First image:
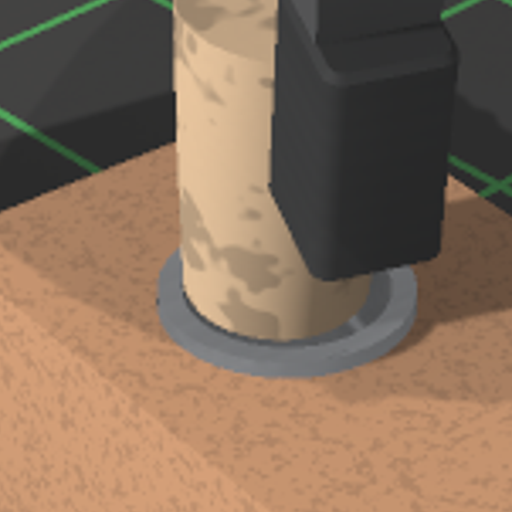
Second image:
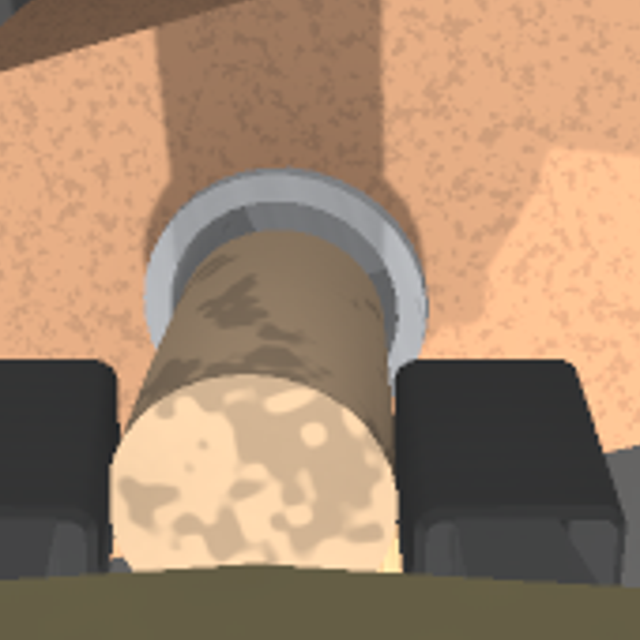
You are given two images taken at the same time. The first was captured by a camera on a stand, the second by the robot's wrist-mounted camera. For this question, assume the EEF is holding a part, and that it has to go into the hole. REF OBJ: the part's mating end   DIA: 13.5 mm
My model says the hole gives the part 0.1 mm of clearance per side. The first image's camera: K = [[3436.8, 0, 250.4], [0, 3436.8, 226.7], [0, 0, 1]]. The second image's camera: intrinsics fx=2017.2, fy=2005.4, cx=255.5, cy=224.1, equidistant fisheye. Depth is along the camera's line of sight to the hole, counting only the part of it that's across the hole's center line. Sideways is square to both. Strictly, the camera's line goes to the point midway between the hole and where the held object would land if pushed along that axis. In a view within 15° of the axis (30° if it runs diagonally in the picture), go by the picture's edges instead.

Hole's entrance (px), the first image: (287, 286)
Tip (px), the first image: (276, 278)
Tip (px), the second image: (280, 325)
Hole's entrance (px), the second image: (283, 309)
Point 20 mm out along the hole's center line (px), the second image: (217, 459)
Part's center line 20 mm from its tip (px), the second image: (255, 481)
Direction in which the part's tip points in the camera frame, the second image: [0.08, -0.35, 0.93]
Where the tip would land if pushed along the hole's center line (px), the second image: (283, 320)
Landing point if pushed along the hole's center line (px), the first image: (276, 288)

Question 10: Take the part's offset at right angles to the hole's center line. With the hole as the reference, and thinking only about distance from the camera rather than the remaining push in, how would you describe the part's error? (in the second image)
Further from the camera than the target

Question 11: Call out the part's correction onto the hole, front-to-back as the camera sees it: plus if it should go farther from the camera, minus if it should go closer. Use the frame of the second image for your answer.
-0.7 mm

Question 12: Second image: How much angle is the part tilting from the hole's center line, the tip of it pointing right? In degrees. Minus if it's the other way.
-6
